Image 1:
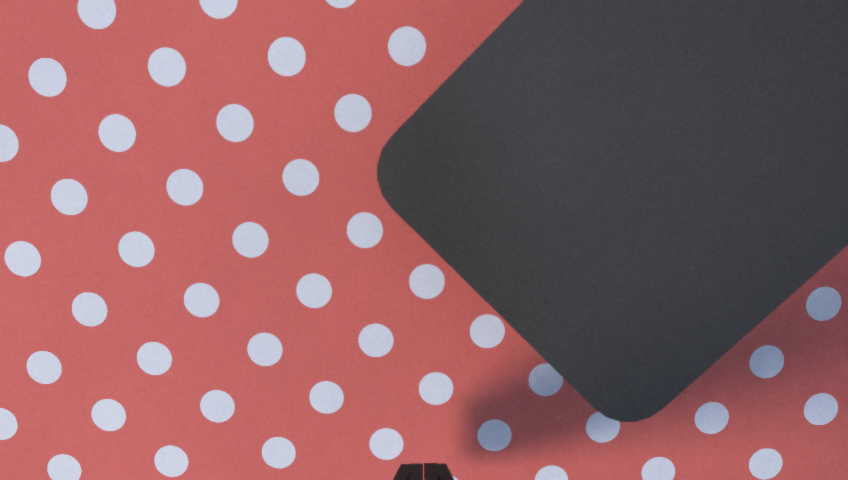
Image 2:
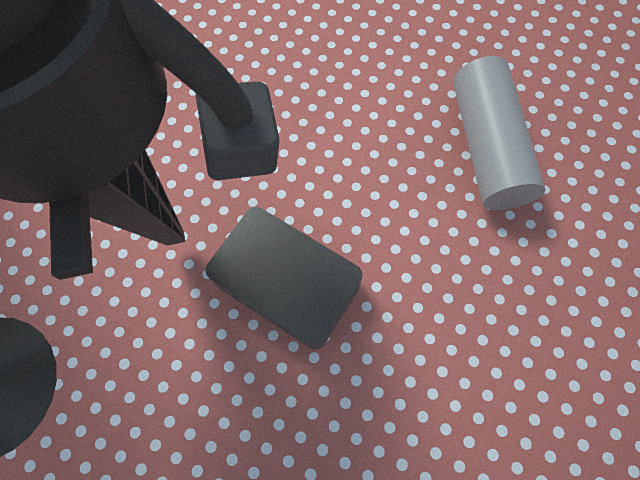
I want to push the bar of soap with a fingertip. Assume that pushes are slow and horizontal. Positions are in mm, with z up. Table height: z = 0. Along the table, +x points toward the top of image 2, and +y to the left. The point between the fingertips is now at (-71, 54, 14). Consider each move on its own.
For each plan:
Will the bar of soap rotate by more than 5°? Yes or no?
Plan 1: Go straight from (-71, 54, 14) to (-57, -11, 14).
Yes
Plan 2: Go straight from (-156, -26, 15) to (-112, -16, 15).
Yes
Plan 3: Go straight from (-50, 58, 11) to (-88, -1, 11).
No
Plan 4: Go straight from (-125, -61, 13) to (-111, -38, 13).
No
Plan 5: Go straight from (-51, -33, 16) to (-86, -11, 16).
Yes
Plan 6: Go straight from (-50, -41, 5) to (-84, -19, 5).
No
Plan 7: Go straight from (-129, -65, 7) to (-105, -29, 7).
No
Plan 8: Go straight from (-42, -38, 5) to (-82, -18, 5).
No
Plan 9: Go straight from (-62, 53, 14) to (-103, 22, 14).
Yes
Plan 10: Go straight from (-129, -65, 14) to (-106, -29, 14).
No
